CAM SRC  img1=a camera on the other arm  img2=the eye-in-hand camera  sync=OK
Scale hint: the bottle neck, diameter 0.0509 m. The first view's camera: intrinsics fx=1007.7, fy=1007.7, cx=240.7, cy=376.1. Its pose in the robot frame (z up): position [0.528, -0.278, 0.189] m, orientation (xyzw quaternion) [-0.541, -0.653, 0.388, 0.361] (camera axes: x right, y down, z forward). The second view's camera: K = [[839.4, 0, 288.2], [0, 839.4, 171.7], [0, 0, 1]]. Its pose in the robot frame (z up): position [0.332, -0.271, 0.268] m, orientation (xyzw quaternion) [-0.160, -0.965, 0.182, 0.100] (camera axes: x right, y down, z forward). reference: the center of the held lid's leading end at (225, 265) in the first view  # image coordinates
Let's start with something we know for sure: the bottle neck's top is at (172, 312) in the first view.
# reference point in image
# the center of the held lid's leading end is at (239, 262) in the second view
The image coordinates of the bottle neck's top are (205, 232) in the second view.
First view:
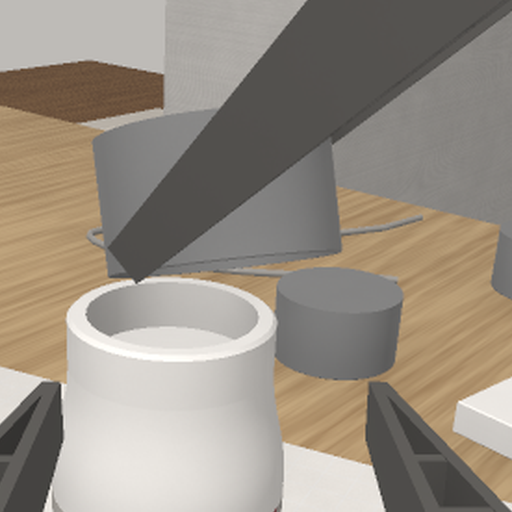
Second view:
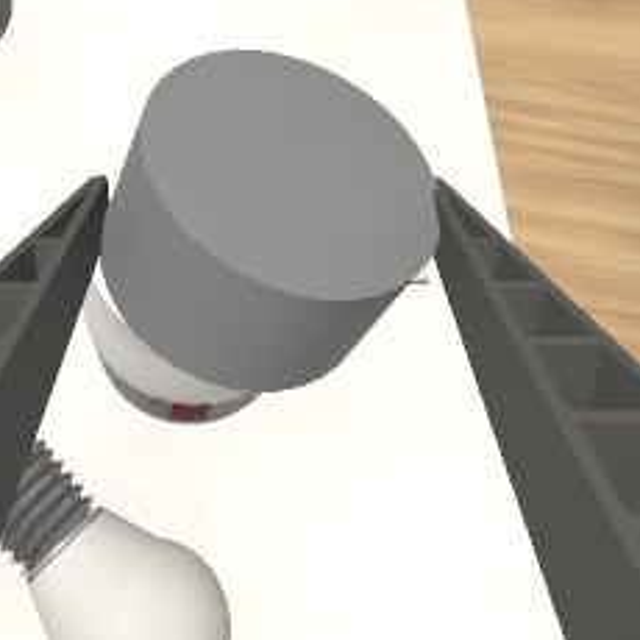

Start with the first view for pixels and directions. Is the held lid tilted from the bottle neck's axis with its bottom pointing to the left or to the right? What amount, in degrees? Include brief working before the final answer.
Bottom at (225, 265)
10 mm back along its center line: (220, 223)
If it were straight, that would be at (227, 224)
The difference has a component of 6.3 px to the left
At about 4.26 px/mm, that's 6.3 / 4.26 = 1.5 mm
Its upper end leans asin(1.5 / 10) = 9° that way, so its bottom points to the right
Final answer: Right, 9 degrees

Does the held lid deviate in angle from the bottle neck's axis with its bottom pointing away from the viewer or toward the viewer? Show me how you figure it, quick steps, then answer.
If it were straight, the held lid would be seen about 70° from end-on
It's seen about 92° from end-on
Its upper end leans 92 - 70 = 22° away from the viewer, so its bottom points toward the viewer
Final answer: Toward

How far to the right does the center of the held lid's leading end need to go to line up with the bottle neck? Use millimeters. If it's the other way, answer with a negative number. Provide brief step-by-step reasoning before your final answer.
Bottom at (225, 265), bottle neck at (172, 312)
Gap along the axis ≈ 12.6 mm
Pushed straight on, it lands at (223, 314)
Its miss has a component of 50.3 px to the right
Scale that way ≈ 4.13 px/mm
Offset = 50.3 / 4.13 = 12.2 mm
Final answer: -12.2

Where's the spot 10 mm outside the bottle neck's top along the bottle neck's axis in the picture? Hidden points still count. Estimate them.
(173, 274)

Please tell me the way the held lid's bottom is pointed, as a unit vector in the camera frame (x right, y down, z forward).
[0.11, 0.99, 0.07]

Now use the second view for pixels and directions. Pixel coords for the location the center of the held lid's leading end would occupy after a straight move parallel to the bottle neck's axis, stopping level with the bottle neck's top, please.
(234, 279)

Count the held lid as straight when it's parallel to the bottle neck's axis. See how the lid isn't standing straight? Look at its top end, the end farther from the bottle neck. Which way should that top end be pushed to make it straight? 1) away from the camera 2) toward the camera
2
